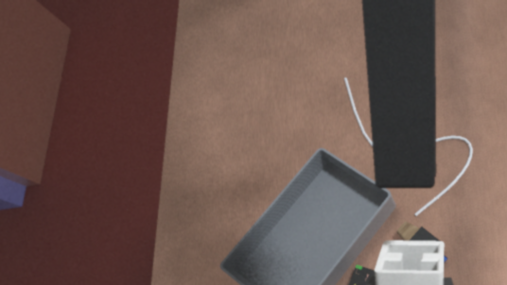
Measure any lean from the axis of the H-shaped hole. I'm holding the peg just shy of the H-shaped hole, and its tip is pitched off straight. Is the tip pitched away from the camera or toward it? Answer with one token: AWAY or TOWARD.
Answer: TOWARD

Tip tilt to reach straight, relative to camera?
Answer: 5° away from the camera.
